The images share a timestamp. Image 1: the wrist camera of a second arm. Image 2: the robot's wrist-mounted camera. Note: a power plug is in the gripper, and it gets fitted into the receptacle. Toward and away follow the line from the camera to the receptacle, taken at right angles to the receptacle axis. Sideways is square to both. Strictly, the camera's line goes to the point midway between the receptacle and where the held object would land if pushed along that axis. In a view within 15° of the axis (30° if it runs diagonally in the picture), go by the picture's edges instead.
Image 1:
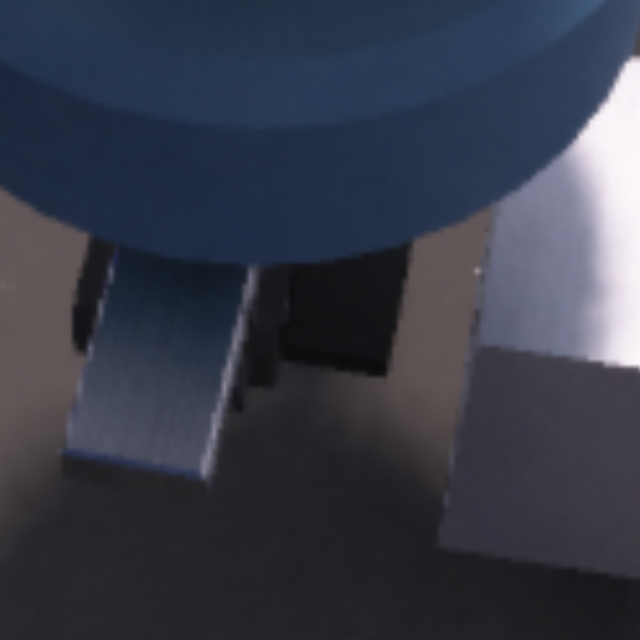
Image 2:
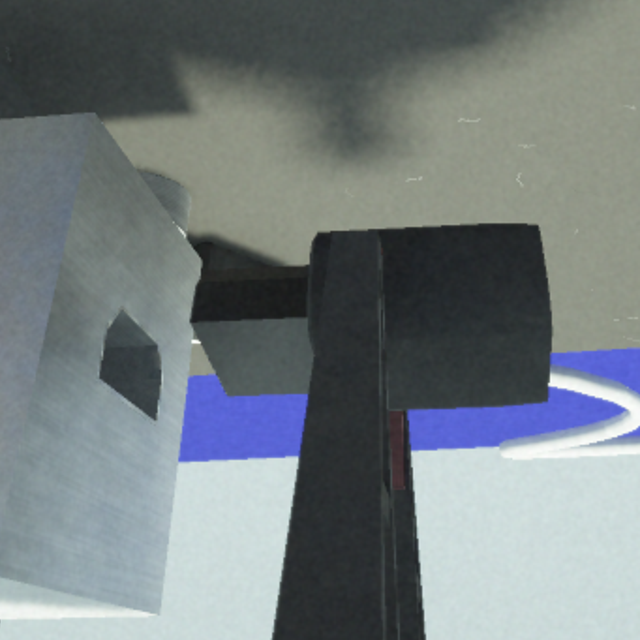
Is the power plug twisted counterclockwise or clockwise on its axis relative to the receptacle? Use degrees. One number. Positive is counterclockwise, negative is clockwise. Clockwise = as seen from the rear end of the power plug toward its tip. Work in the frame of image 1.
-8.6
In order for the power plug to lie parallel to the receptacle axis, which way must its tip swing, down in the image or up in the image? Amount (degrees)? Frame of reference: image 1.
Up, 1.2°
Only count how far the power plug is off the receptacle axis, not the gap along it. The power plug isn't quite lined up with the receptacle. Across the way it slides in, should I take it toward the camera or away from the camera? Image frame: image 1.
toward
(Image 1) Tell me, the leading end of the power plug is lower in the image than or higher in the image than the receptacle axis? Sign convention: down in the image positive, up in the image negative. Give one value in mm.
2.7
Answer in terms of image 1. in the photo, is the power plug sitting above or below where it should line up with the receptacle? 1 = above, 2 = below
2
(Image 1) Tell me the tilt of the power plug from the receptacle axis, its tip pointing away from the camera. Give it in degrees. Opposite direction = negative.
-0.8
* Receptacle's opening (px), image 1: (478, 298)
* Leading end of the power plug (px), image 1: (399, 308)
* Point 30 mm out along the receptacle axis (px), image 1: (255, 266)
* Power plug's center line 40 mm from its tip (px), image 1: (110, 259)
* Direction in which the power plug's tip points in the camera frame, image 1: [0.98, 0.18, -0.11]
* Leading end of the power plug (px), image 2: (213, 329)
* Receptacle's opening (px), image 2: (134, 363)
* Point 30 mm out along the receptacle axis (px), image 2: (366, 352)
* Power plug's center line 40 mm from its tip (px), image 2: (524, 315)
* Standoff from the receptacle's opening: 10.1 mm
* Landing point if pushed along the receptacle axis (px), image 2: (137, 333)
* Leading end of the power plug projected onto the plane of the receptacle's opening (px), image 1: (474, 319)
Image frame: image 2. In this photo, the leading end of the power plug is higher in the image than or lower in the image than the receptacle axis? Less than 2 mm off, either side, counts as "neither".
Higher
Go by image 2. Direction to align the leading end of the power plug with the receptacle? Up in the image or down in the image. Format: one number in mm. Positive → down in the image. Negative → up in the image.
3.6
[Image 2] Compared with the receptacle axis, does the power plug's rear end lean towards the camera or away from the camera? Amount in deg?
Away, 1.3°
